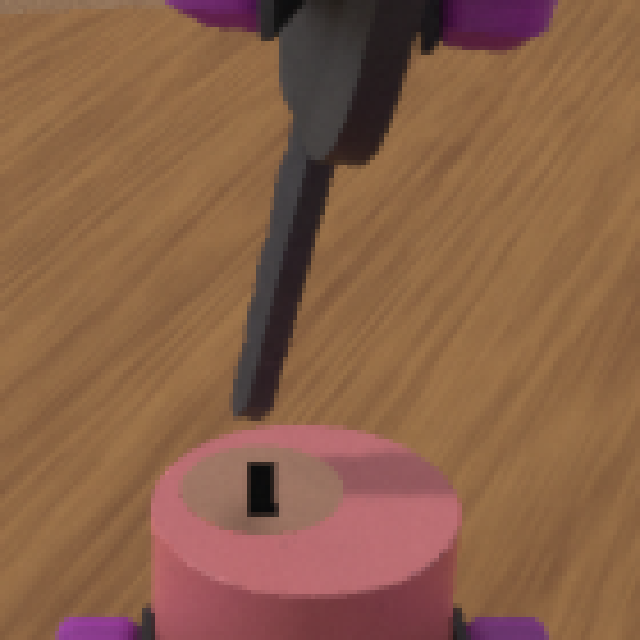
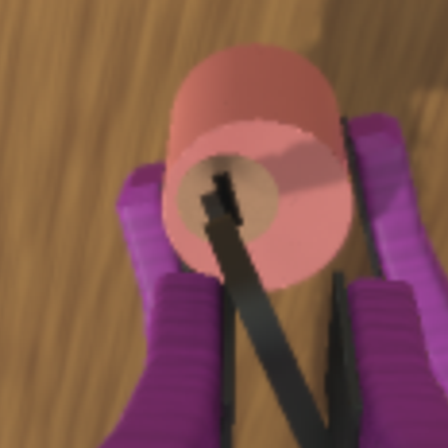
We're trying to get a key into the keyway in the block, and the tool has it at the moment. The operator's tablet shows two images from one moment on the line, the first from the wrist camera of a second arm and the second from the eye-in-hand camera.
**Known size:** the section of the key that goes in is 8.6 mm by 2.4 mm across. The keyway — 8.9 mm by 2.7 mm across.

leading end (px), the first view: (245, 411)
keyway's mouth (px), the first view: (262, 488)
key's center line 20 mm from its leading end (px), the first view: (296, 205)
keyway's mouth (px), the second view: (227, 200)
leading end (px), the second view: (210, 201)
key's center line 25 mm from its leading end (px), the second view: (246, 285)
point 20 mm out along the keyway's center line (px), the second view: (226, 272)
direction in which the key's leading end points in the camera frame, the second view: [-0.19, -0.37, 0.91]
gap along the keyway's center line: 6 mm
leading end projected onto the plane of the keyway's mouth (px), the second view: (211, 181)
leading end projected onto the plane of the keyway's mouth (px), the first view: (244, 468)

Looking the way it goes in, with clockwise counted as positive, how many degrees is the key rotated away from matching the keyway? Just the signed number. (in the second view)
-8

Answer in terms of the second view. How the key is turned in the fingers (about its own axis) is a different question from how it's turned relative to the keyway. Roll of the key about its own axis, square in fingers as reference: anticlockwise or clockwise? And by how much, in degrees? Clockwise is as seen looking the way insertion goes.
24 degrees anticlockwise

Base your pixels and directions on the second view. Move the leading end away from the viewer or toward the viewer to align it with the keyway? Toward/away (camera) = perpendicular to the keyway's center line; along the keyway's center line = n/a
away

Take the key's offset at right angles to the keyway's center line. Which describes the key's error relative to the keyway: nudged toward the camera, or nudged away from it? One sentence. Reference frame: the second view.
It's nudged toward the camera.

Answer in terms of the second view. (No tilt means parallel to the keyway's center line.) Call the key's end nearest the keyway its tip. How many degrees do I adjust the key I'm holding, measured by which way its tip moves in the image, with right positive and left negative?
11°

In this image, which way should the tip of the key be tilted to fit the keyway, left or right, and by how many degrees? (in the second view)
Right, 11 degrees

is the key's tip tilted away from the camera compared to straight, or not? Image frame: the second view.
yes

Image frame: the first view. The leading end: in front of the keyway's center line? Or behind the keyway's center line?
behind

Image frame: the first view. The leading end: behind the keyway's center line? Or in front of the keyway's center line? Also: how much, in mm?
3 mm behind

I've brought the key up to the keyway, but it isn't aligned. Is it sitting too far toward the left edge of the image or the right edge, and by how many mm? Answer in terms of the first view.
The left edge, 2 mm
